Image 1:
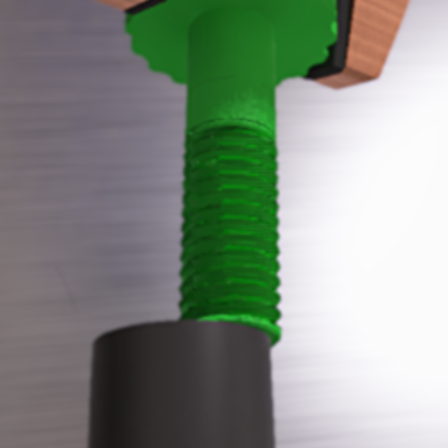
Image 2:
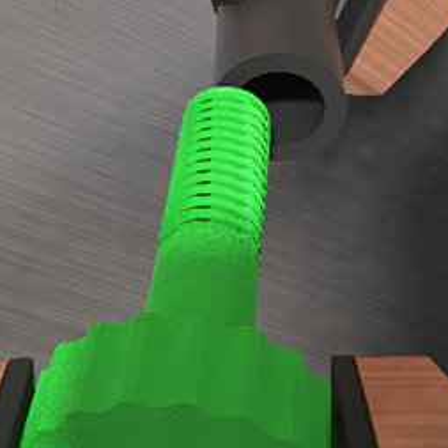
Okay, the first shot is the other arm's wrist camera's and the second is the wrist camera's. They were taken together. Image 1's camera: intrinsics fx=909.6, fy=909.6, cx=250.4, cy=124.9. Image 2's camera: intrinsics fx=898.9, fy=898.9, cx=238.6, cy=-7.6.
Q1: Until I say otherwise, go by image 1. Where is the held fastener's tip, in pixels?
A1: (230, 340)
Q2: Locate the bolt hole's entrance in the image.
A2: (182, 345)
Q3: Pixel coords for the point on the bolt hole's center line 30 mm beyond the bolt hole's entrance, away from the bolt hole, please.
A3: (181, 98)
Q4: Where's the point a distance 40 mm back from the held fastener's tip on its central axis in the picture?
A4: (231, 49)
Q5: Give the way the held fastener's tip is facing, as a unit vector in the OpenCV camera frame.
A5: [0.01, 0.85, -0.53]
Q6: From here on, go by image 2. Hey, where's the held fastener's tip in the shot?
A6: (227, 118)
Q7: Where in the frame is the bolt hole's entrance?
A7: (278, 109)
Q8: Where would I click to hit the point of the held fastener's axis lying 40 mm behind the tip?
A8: (190, 384)
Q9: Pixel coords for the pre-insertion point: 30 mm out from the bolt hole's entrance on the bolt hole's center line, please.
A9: (284, 282)
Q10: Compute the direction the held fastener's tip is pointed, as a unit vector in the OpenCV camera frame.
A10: [0.08, -0.54, 0.84]
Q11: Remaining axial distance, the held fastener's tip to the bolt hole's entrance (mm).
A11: 1.7 mm
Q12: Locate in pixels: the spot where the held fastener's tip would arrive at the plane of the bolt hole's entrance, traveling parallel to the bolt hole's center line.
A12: (228, 110)
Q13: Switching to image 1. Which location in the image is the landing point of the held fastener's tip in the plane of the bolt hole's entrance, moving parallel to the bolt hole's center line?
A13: (230, 355)
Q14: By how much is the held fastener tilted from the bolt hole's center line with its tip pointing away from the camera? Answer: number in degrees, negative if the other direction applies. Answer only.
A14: -3.4
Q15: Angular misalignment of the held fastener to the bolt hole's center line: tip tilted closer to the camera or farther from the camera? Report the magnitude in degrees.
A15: closer, 3.4°
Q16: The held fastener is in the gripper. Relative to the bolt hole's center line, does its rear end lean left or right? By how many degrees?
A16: right, 1.8°
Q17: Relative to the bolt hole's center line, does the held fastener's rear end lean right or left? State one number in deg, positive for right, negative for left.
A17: 1.8
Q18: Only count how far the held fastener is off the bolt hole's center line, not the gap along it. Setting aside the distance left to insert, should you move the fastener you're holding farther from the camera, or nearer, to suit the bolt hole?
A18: Nearer
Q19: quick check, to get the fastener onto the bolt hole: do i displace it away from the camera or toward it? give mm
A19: toward the camera, 4.7 mm
